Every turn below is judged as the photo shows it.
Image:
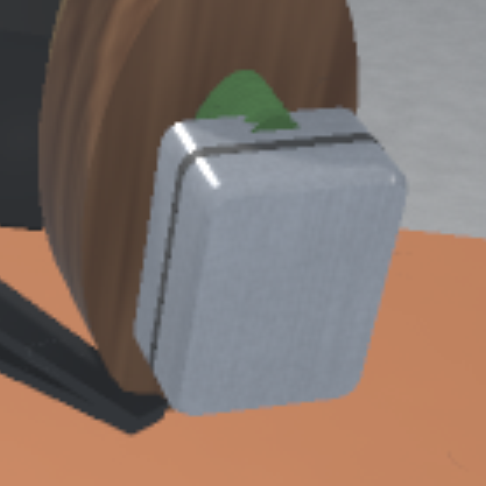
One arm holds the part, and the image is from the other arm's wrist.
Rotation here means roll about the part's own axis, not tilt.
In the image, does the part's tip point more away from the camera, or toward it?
toward
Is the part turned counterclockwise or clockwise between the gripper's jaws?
counterclockwise
